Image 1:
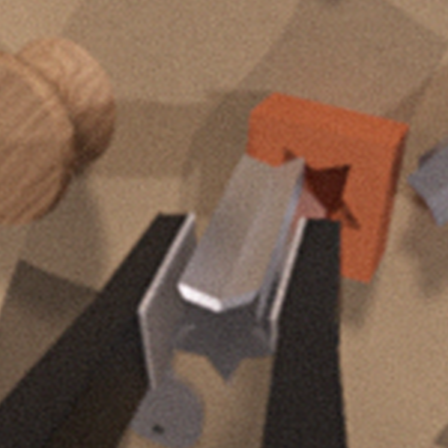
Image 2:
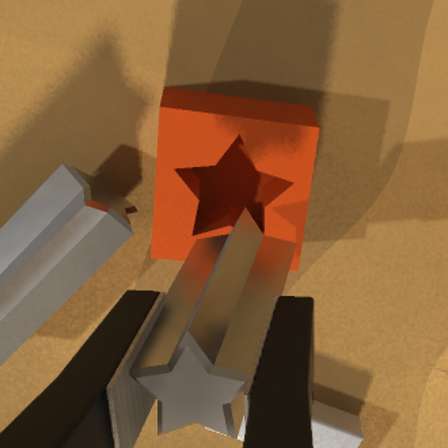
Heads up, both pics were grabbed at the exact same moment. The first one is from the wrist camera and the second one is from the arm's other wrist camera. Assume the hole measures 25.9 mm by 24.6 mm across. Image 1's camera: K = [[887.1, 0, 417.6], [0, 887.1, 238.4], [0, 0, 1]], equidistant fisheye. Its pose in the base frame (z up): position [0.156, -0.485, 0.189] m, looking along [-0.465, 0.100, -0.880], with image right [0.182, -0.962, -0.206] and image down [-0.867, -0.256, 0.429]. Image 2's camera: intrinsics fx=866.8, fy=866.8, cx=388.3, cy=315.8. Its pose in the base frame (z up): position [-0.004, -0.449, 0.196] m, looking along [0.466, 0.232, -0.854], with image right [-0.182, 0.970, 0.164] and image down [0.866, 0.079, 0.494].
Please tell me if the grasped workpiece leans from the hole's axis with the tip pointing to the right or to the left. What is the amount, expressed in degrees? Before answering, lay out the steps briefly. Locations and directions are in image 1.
Tip at (276, 192)
50 mm back along its center line: (226, 325)
If it were straight, that would be at (171, 311)
The difference has a component of 52.2 px to the right
At about 5.65 px/mm, that's 52.2 / 5.65 = 9.2 mm
Its tail end leans asin(9.2 / 50) = 11° that way, so its tip points to the left
Answer: 11° left
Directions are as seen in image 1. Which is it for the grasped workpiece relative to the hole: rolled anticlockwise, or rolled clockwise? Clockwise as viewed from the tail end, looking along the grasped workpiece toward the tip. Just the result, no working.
Anticlockwise
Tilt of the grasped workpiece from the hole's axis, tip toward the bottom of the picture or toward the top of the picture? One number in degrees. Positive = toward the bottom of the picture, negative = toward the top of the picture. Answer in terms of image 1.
-2
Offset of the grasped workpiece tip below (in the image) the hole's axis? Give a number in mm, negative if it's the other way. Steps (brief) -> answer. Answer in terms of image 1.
Tip at (276, 192), hole at (310, 199)
Gap along the axis ≈ 14.6 mm
Pushed straight in, it lands at (299, 166)
Its miss has a component of 31.8 px toward the top of the picture
Scale that way ≈ 4.14 px/mm
Offset = 31.8 / 4.14 = 7.7 mm
Answer: -7.7
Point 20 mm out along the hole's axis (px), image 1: (280, 237)
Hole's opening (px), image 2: (233, 194)
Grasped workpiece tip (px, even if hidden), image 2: (248, 254)
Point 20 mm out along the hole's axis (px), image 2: (234, 231)
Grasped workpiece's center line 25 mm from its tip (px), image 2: (226, 309)
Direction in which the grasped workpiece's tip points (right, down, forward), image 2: [0.02, -0.47, 0.88]
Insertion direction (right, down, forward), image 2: [-0.16, -0.49, 0.85]
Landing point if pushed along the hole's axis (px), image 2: (246, 225)
